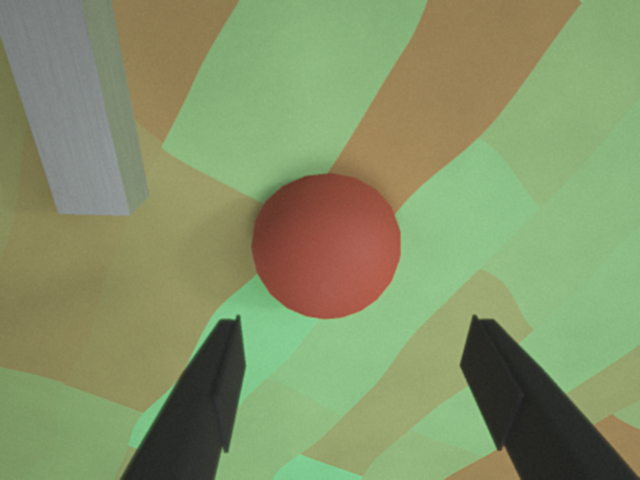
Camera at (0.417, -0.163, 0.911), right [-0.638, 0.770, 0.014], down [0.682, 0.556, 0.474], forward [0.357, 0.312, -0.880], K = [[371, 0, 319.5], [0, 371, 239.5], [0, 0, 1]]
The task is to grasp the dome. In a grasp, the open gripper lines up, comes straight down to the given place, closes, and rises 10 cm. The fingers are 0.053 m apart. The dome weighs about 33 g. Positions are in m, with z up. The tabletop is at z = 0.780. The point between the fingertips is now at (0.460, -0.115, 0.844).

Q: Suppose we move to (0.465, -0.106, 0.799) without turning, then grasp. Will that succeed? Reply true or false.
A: false

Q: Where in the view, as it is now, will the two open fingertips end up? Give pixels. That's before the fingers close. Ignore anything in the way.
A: (279, 269) and (426, 269)

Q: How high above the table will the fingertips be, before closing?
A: 0.019 m

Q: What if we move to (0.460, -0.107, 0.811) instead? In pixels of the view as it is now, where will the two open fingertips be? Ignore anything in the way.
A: (283, 280) and (445, 280)

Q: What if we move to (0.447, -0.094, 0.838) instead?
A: (346, 330) and (549, 330)

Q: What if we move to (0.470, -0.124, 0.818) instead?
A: (215, 283) and (390, 283)

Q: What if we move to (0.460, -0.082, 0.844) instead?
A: (349, 400) and (546, 399)

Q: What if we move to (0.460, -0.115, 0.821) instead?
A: (257, 283) and (436, 283)

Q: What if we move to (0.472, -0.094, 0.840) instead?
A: (285, 389) and (475, 388)

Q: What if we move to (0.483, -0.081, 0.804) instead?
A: (301, 342) and (438, 342)
